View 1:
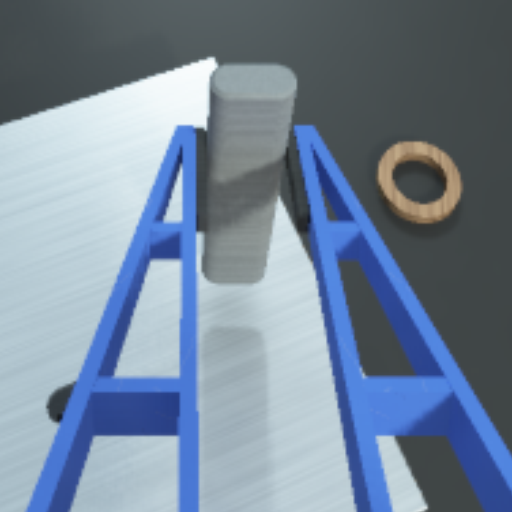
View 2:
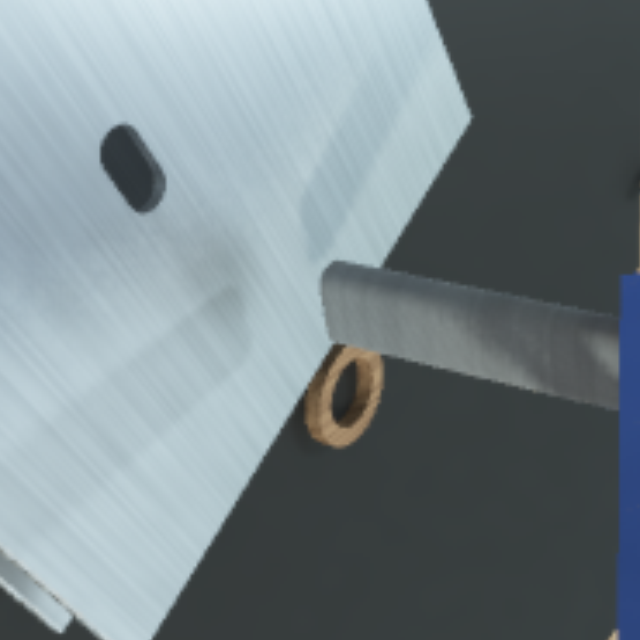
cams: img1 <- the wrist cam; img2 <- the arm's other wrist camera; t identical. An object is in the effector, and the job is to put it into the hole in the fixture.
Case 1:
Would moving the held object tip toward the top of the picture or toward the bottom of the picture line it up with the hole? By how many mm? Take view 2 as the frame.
Up, 12.8 mm
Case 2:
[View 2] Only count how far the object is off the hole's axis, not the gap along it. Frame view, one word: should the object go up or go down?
up
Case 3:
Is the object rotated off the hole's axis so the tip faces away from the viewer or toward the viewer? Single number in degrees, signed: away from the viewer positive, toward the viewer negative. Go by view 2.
-1
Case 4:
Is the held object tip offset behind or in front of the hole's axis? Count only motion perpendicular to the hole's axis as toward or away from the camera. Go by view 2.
Behind
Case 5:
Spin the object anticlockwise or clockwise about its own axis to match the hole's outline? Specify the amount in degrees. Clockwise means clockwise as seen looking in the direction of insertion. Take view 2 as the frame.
Anticlockwise, 21°
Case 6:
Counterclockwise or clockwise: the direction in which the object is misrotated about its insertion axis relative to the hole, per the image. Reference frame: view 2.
clockwise
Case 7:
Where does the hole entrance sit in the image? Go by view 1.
(80, 398)
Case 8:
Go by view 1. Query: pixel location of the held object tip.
(233, 269)
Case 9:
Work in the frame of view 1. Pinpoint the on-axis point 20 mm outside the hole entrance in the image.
(71, 368)
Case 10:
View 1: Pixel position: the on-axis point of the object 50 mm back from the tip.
(244, 159)
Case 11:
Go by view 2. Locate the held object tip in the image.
(333, 300)
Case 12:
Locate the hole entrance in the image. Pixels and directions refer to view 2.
(134, 169)
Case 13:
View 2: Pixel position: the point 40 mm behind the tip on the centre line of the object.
(556, 350)
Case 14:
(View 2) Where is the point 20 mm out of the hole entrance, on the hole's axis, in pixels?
(247, 189)
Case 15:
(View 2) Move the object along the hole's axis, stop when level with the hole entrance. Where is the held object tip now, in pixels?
(281, 289)
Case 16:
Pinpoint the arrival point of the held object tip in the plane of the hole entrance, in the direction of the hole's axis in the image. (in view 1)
(231, 287)
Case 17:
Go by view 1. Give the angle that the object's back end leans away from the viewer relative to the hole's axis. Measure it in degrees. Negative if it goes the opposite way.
0
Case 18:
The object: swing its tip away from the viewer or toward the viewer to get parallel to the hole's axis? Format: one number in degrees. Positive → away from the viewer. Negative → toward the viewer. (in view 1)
0
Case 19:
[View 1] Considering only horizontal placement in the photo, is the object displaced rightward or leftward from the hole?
It's displaced rightward.
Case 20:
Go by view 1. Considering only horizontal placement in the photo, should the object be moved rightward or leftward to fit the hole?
It should be moved leftward.
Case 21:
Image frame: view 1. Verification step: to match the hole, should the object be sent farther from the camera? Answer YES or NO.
NO
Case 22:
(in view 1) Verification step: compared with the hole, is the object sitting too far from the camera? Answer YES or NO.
YES
